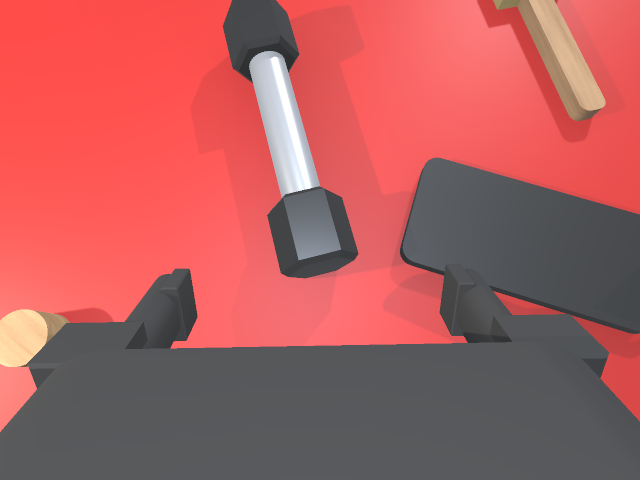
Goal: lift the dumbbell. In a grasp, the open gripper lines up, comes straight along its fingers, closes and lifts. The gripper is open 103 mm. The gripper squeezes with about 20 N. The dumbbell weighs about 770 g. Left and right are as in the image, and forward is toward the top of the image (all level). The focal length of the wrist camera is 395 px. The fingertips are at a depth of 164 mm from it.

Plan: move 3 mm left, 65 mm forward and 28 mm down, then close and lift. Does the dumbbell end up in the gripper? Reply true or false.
false

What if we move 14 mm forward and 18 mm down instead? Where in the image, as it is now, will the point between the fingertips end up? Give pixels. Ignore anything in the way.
(318, 267)

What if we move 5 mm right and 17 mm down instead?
(330, 296)
